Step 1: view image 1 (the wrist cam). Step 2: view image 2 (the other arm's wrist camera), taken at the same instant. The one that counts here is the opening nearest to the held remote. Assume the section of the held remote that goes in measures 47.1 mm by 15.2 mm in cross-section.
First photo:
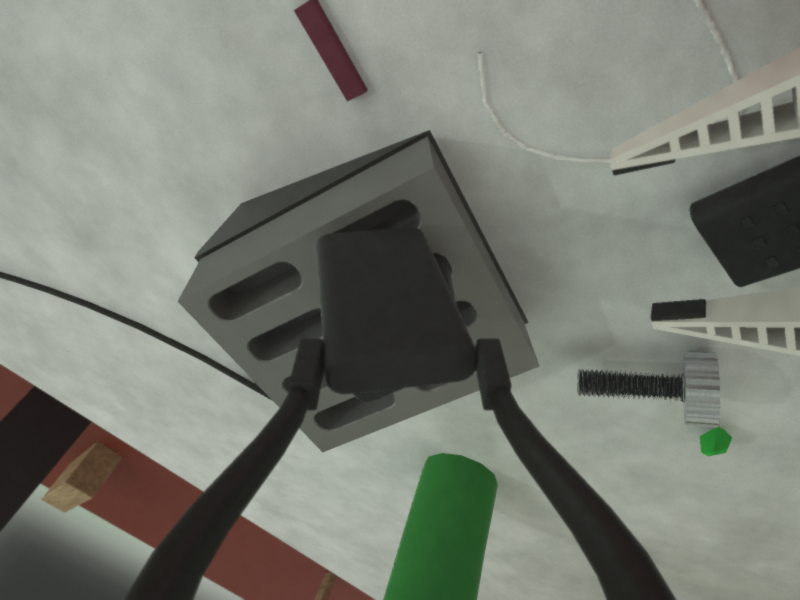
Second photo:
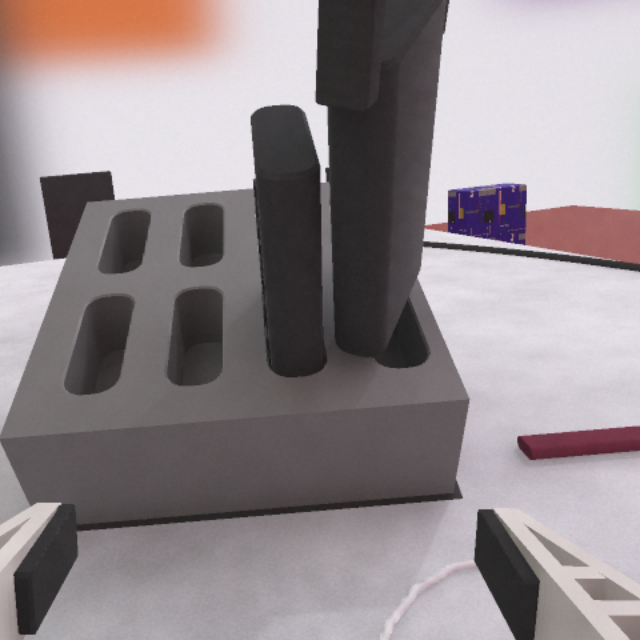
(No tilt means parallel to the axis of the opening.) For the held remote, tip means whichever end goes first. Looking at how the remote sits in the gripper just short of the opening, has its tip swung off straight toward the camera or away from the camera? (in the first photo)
Its tip has swung 2° away from the camera.
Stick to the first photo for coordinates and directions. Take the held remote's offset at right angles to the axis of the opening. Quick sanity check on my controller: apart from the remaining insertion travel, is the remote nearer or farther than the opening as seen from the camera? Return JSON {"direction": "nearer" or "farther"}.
{"direction": "farther"}
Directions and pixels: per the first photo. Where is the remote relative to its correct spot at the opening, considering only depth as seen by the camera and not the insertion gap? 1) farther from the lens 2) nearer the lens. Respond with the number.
1
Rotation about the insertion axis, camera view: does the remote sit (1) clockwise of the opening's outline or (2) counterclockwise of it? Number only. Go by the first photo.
1
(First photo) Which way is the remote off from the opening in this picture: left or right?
right
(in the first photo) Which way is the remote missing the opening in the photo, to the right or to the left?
It's missing it to the right.
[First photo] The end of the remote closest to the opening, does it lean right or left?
It leans left.
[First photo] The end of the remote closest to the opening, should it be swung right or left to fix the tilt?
It should be swung right.
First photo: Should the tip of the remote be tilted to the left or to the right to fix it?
The tip should be tilted to the right.
